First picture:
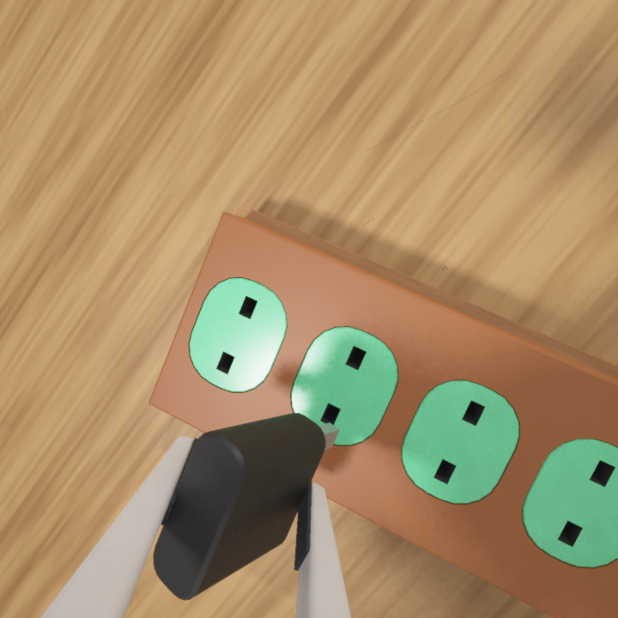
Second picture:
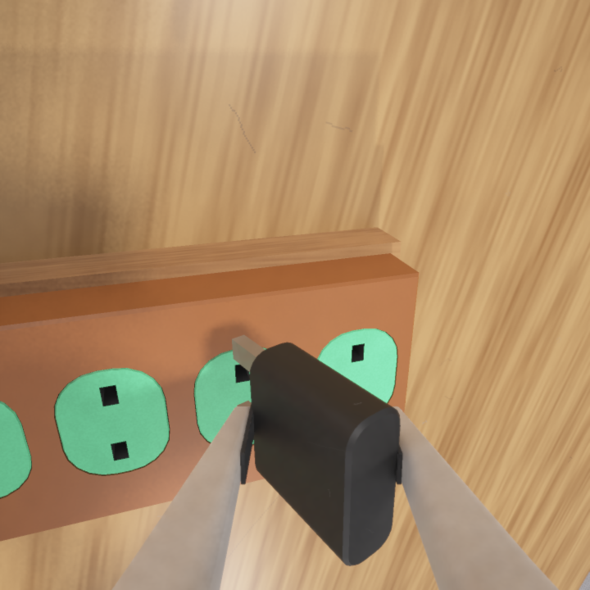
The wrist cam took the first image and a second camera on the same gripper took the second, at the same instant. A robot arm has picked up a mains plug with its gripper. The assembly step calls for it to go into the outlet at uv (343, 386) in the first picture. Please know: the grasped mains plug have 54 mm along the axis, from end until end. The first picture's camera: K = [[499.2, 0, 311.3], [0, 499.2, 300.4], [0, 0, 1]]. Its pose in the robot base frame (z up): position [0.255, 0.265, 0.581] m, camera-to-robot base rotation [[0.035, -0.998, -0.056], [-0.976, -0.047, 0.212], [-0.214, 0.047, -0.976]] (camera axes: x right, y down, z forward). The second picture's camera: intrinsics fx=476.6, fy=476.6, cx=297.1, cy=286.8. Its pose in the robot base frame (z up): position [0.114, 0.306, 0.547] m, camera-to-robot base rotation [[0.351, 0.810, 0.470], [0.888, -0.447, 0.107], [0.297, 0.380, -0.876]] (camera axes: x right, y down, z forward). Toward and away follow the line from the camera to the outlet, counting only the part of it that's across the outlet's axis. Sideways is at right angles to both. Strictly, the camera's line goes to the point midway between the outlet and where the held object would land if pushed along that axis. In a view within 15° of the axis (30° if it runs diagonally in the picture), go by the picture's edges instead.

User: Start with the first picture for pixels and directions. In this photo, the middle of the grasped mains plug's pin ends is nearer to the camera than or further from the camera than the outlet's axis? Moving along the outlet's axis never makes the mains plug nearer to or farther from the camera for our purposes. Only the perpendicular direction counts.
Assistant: Further
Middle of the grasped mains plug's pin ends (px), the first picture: (318, 465)
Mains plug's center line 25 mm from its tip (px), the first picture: (270, 485)
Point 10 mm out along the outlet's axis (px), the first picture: (338, 393)
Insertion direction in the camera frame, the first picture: [0.21, -0.05, 0.98]
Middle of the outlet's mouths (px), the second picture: (244, 399)
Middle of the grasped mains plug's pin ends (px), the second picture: (240, 379)
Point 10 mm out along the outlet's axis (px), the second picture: (250, 417)
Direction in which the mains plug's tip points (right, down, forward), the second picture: [-0.60, -0.29, 0.74]
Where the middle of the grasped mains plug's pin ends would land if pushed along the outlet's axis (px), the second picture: (229, 348)
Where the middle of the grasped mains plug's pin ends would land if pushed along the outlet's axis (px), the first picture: (328, 445)
